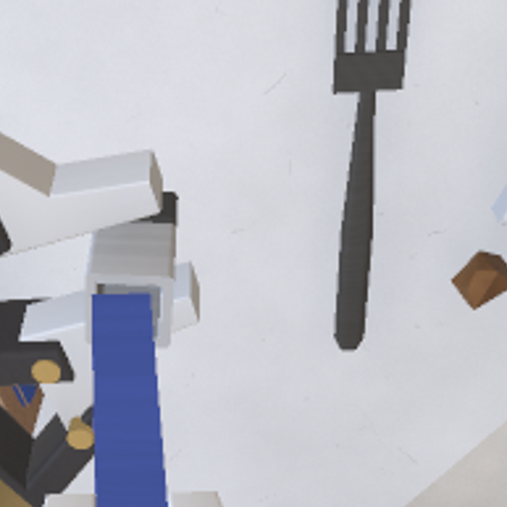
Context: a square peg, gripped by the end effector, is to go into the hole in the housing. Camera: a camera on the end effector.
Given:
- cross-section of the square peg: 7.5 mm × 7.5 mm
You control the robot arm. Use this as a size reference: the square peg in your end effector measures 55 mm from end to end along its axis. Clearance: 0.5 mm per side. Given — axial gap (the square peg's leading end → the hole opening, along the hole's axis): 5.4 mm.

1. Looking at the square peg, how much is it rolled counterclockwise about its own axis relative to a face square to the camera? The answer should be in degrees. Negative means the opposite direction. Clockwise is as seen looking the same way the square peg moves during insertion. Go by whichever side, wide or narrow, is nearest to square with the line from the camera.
-3

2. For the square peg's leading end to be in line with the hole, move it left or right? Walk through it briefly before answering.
Tip at [120, 313], hole at [128, 312]
Gap along the axis ≈ 5.4 mm
Pushed straight in, it lands at [122, 290]
Its miss has a component of 7.9 px left
Scale that way ≈ 7.35 px/mm
Offset = 7.9 / 7.35 = 1.1 mm
Final answer: right

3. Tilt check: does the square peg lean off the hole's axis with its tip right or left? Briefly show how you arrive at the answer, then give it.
Tip at [120, 313]
20 mm back along its center line: [126, 428]
If it were straight, that would be at [108, 416]
The difference has a component of 18.4 px right
At about 8.59 px/mm, that's 18.4 / 8.59 = 2.1 mm
Its tail end leans asin(2.1 / 20) = 6° that way, so its tip points left
Final answer: left

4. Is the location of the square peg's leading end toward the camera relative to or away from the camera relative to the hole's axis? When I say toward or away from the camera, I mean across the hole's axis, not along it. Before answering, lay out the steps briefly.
Tip at [120, 313], hole at [128, 312]
Gap along the axis ≈ 5.4 mm
Pushed straight in, it lands at [122, 290]
Its miss has a component of 21.1 px toward the camera
Scale that way ≈ 6.09 px/mm
Offset = 21.1 / 6.09 = 3.5 mm
Final answer: toward

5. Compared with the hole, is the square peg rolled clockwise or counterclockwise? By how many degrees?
0°

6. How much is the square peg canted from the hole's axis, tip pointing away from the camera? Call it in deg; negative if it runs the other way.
-5

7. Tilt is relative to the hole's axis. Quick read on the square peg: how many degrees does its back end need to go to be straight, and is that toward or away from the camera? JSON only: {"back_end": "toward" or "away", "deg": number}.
{"back_end": "toward", "deg": 5}

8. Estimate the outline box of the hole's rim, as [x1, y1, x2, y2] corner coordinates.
[97, 284, 161, 338]

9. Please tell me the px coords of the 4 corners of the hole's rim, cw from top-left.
[97, 284], [161, 287], [158, 338], [97, 335]

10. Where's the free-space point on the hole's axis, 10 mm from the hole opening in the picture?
[123, 357]
